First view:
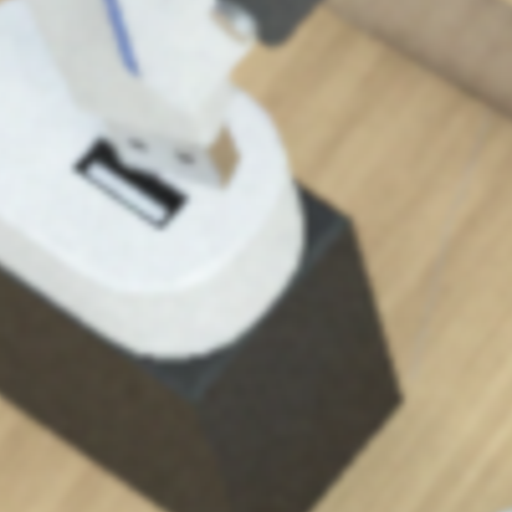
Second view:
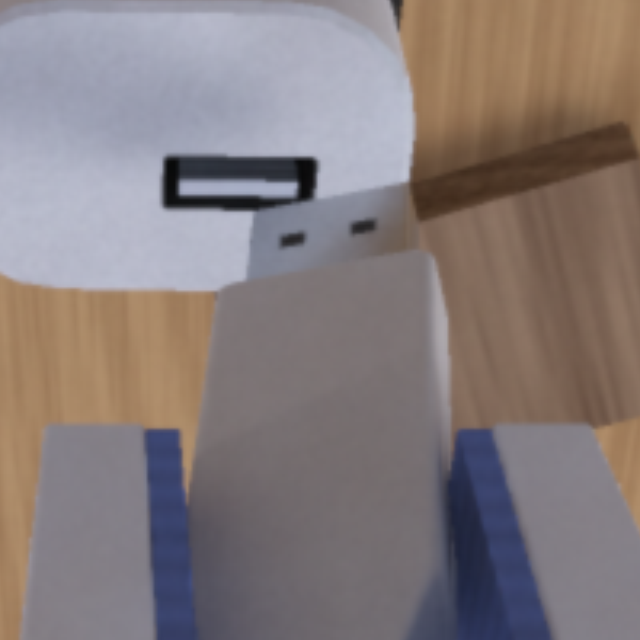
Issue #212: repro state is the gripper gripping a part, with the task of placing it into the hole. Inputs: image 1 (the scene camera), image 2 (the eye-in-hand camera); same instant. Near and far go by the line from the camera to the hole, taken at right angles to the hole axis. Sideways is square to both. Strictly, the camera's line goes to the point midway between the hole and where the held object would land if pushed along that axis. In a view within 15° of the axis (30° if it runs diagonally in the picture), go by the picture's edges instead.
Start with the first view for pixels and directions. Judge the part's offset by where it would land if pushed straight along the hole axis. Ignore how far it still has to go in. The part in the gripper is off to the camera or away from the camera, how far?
To the camera, 4.4 mm.

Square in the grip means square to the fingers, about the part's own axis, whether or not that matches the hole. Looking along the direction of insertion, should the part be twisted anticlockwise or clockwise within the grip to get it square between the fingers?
clockwise

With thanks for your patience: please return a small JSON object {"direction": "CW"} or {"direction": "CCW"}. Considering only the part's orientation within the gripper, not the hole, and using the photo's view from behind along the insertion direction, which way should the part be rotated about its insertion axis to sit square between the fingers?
{"direction": "CW"}

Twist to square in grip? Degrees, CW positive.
+17°

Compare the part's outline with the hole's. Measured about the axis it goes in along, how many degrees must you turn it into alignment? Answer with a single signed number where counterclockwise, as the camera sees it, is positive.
-17 degrees

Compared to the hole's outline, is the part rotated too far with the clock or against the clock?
against

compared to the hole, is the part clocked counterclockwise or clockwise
counterclockwise

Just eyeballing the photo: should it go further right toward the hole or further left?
It should go further left.

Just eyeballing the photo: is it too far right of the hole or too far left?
It's too far right.

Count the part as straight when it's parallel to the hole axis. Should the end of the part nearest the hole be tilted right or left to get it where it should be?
left

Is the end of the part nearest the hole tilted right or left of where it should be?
right

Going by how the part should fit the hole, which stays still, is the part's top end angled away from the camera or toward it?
The top end is angled 5 degrees away from the camera.
